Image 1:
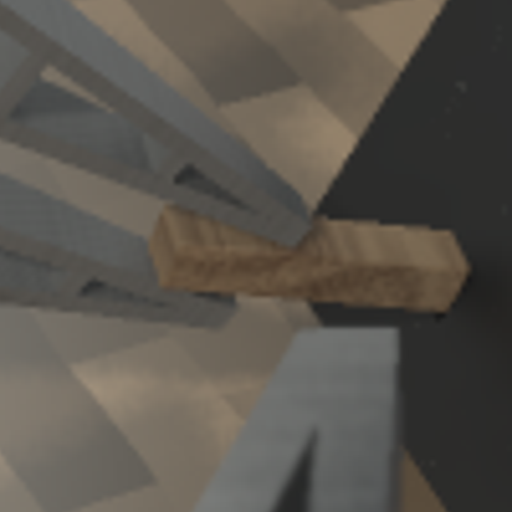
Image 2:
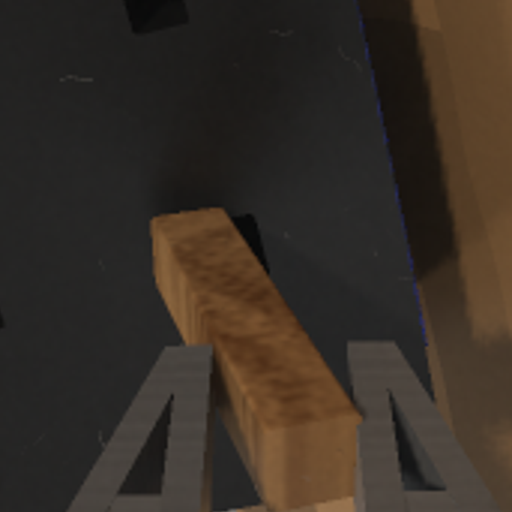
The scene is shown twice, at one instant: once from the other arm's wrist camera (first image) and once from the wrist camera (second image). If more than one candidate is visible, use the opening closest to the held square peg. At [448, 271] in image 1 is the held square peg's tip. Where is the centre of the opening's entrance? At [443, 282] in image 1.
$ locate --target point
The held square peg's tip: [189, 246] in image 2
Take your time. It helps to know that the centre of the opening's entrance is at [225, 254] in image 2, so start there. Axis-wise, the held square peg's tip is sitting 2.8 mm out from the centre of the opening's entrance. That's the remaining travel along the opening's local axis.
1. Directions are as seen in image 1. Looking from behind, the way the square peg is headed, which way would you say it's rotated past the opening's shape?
Clockwise.

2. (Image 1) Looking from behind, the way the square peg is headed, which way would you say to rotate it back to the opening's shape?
Counterclockwise.

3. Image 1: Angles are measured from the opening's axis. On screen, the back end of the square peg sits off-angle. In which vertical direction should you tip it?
Up

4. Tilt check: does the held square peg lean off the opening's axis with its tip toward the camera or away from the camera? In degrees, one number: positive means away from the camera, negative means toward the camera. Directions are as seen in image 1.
-6

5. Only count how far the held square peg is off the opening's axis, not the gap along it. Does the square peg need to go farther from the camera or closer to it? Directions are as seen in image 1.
Farther from the camera, by 4.0 mm.

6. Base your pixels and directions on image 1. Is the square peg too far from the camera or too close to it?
Too close to the camera, by 4.0 mm.
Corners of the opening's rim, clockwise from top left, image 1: [447, 241], [472, 273], [439, 323], [415, 291]
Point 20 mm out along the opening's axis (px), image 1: [315, 234]
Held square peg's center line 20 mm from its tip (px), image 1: [299, 257]
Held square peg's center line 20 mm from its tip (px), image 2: [247, 347]
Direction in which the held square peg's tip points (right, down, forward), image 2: [-0.24, -0.46, 0.86]
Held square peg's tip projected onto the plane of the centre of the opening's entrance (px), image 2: [190, 232]
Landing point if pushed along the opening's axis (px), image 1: [466, 278]

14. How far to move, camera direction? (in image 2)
2.4 mm away from the camera.
